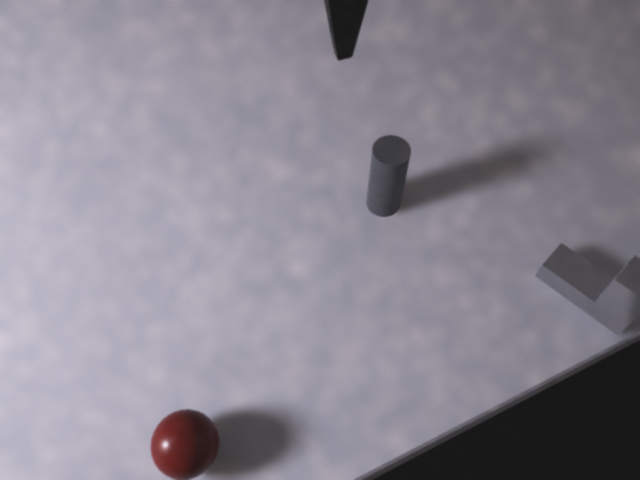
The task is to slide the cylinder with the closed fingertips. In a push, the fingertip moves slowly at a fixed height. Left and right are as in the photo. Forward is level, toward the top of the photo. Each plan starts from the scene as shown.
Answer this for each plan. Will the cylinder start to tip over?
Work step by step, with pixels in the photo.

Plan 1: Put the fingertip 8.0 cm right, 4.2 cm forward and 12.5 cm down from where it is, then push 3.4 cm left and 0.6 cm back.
Center of mass: [387, 177]
Path: [443, 147] to [397, 153]
The push is 6.4 cm up, and the edge of the base is 1.4 cm past the center of mass.
Tipping takes table friction over about 0.2, and most tables have more.
Answer: Yes

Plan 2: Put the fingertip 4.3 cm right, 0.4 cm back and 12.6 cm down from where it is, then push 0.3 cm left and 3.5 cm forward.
Center of mass: [387, 177]
Path: [397, 197] to [390, 158]
The push is 6.2 cm up, and the edge of the base is 1.4 cm past the center of mass.
Tipping takes table friction over about 0.2, and most tables have more.
Answer: Yes
